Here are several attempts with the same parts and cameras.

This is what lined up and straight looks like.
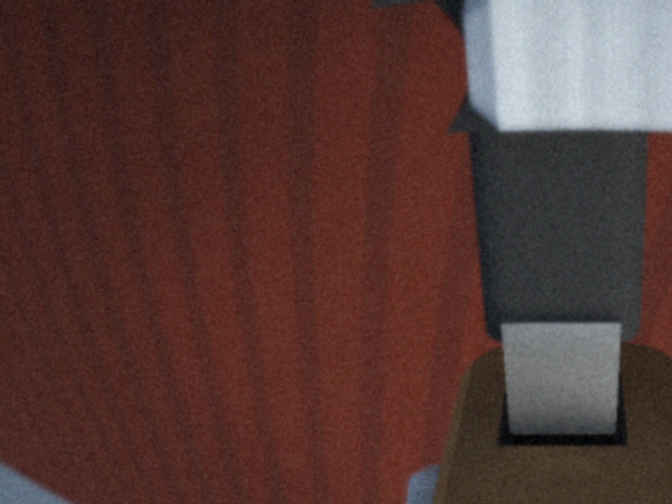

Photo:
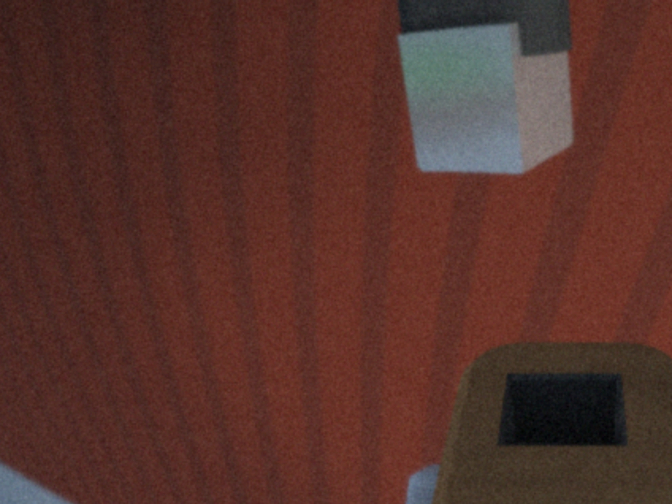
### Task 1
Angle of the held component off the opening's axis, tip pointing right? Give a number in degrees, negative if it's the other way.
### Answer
2
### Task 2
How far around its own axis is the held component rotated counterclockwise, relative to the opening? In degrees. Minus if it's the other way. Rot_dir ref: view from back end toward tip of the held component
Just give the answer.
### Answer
-23
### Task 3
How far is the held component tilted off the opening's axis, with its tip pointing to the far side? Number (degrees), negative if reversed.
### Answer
-1
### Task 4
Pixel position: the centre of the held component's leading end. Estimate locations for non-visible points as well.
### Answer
(498, 156)
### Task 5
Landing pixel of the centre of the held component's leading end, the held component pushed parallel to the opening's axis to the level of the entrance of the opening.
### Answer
(513, 384)

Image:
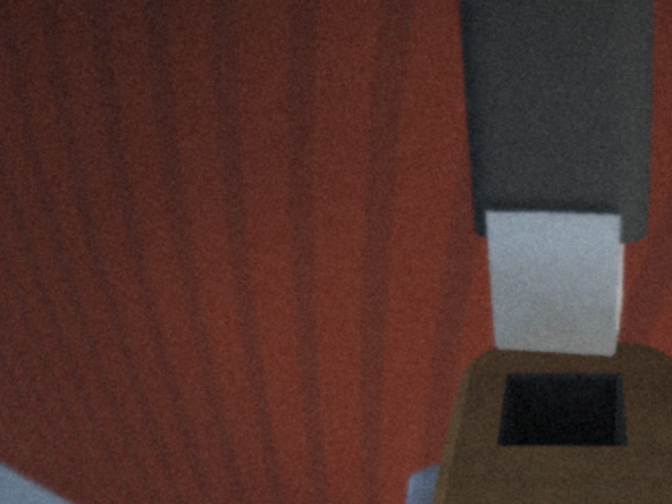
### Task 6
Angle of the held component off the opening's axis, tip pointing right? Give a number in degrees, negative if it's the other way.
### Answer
0
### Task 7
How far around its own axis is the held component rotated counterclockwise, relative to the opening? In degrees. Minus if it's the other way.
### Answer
-7
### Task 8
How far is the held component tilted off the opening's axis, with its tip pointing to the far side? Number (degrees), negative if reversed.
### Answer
-3
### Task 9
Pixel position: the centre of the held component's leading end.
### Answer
(562, 326)
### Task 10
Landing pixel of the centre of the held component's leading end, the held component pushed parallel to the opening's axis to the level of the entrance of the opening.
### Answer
(563, 420)

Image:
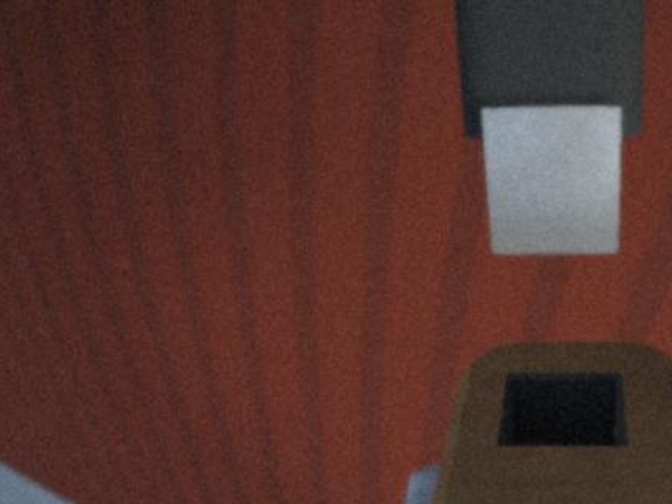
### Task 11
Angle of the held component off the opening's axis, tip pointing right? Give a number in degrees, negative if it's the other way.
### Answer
0
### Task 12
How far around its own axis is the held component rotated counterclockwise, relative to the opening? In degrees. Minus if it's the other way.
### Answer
0
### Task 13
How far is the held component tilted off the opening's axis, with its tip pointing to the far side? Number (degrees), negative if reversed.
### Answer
0
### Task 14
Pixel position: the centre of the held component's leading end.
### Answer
(556, 232)
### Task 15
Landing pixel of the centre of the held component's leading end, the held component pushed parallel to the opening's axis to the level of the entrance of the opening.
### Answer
(559, 404)

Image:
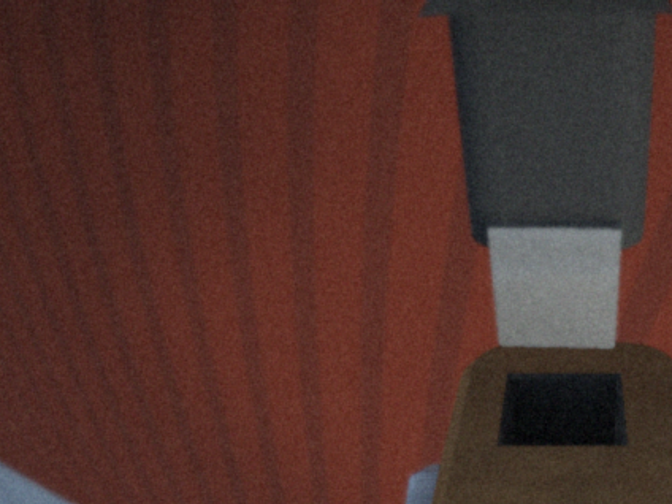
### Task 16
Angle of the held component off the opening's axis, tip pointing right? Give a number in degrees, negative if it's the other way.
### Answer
0
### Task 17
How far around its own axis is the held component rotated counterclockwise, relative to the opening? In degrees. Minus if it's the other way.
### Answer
-1
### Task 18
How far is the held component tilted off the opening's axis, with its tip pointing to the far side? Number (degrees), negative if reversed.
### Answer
9
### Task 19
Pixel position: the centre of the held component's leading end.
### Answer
(559, 313)
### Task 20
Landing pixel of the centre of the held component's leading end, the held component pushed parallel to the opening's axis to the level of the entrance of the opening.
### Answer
(560, 406)

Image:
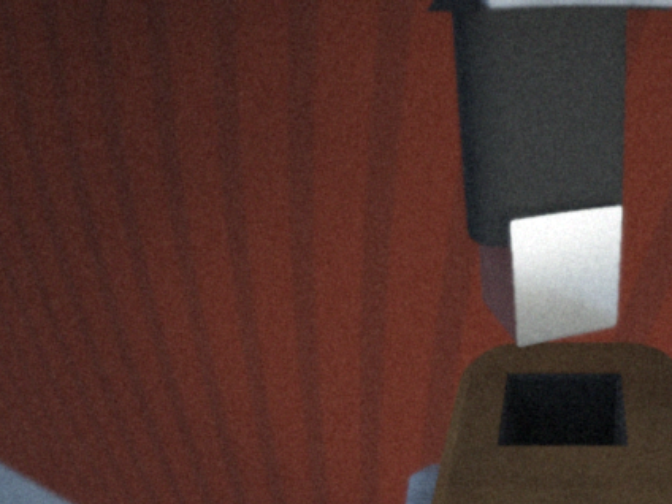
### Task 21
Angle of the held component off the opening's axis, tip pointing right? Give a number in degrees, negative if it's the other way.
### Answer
-1
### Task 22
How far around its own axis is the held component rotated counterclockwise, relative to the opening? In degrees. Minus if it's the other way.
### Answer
25
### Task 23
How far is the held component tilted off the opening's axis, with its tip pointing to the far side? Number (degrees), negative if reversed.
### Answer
-1
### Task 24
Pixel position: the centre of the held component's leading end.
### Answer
(547, 314)
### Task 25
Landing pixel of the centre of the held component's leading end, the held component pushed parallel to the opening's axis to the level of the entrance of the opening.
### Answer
(549, 386)

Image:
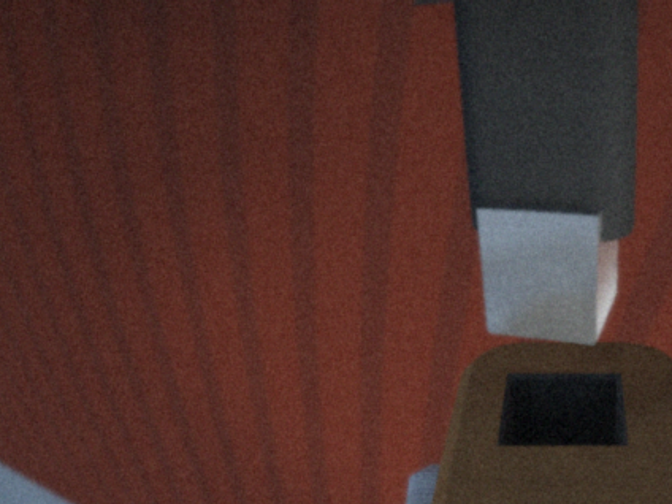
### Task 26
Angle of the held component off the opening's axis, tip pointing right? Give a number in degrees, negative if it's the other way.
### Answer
0
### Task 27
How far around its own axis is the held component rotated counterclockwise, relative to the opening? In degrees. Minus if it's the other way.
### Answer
-13
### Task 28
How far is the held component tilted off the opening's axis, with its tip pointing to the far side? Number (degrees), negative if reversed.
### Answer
0
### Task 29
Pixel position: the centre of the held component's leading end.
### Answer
(555, 314)
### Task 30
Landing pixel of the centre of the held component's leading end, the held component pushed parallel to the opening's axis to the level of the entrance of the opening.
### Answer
(556, 396)

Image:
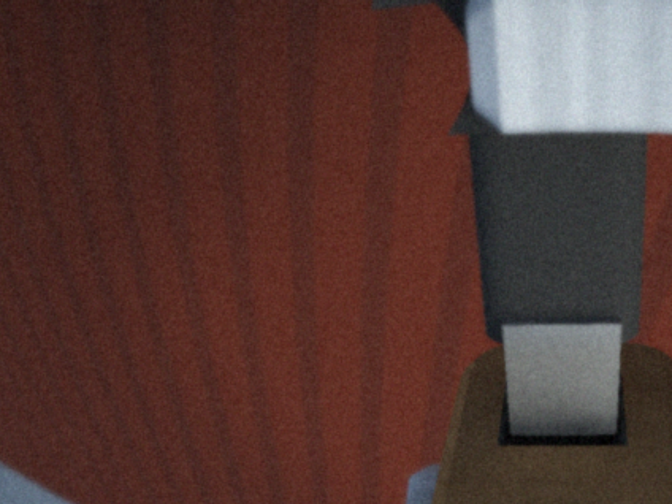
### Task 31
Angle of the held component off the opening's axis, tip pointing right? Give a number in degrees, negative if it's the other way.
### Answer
0
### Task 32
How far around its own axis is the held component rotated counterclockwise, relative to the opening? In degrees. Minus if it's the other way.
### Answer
1
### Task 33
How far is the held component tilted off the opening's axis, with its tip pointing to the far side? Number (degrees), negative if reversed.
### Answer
0
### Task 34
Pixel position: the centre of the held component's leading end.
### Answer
(563, 405)
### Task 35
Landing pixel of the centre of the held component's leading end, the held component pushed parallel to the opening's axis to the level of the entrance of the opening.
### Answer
(563, 406)
